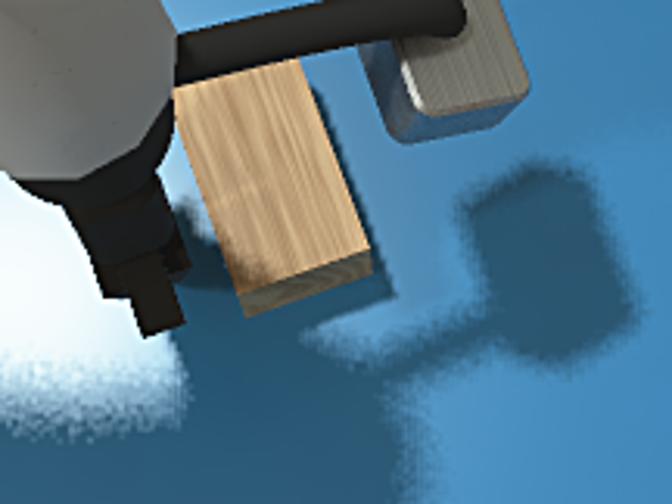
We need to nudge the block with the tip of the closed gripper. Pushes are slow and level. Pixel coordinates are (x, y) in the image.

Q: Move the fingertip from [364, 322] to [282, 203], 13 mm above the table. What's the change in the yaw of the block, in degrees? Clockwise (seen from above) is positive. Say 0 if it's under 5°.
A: 0
